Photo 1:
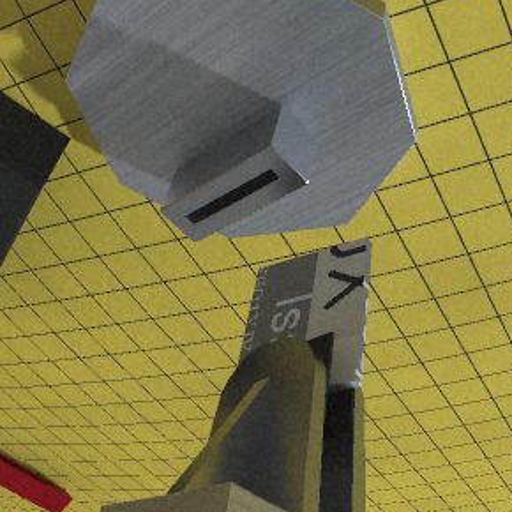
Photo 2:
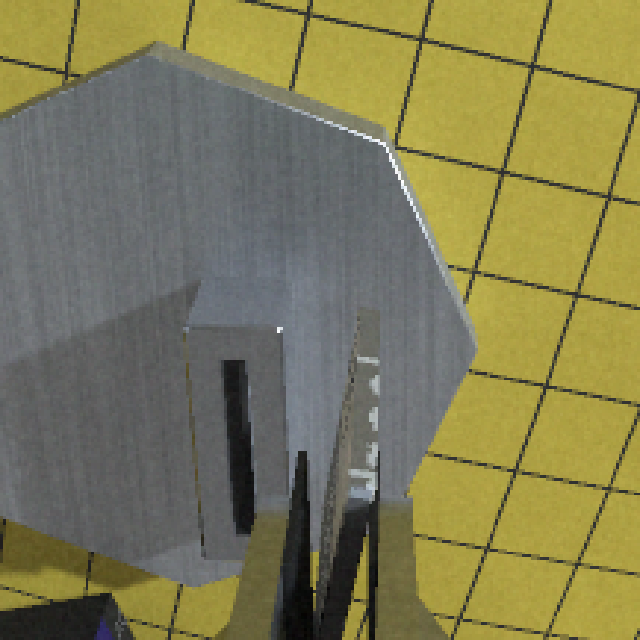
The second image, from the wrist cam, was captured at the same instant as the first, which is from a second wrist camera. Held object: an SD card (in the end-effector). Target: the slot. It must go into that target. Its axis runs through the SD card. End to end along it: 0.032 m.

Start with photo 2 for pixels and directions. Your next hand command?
Turn the SD card 10.0 deg anticlockwise, as seen from its tail end. Move the SD card 11.5 mm to the left and 14.6 mm away from the viewer. Then guide it straight in.
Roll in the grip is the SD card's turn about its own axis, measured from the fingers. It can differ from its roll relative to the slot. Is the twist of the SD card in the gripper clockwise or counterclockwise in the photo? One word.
clockwise
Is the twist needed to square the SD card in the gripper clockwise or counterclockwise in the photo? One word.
counterclockwise
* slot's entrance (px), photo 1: (230, 199)
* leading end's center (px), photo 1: (314, 255)
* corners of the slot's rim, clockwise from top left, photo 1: (185, 217), (270, 170), (279, 179), (194, 225)
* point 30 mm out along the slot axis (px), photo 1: (196, 314)
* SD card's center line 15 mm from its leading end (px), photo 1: (304, 316)
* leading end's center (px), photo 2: (351, 408)
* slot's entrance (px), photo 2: (239, 453)
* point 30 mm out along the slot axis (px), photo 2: (204, 615)
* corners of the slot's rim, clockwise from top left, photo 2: (221, 361), (246, 361), (256, 536), (234, 536)
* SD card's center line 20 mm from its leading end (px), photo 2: (343, 519)
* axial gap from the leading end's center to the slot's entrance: 10.8 mm
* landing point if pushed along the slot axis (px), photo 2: (354, 360)
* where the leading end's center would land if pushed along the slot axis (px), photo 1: (320, 217)
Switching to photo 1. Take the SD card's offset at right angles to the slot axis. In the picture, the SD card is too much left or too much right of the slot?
Too much right
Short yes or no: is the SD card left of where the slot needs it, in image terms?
No
